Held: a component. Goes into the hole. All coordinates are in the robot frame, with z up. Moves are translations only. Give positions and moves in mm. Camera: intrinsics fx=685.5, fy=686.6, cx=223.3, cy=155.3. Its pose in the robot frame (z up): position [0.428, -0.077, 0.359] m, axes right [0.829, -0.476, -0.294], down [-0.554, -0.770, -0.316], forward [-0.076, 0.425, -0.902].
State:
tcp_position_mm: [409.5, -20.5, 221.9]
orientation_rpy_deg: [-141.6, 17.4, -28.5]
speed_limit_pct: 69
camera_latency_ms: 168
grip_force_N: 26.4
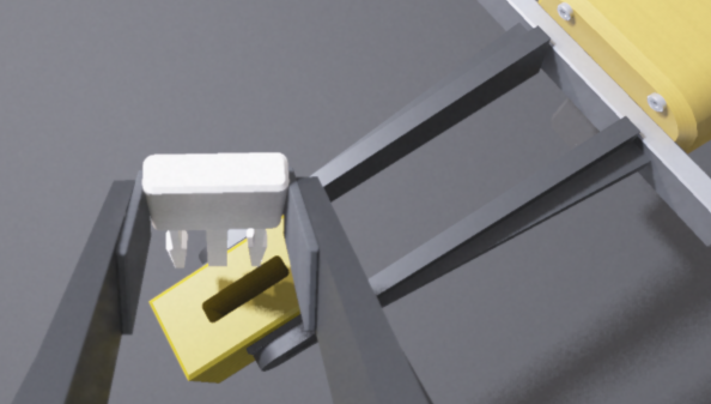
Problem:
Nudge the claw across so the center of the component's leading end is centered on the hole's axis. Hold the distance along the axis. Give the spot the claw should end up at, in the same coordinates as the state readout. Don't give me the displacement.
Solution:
[409.9, -28.4, 221.9]

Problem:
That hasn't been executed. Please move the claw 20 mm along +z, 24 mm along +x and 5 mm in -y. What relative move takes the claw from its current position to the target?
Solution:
[24.0, -5.0, 20.0]
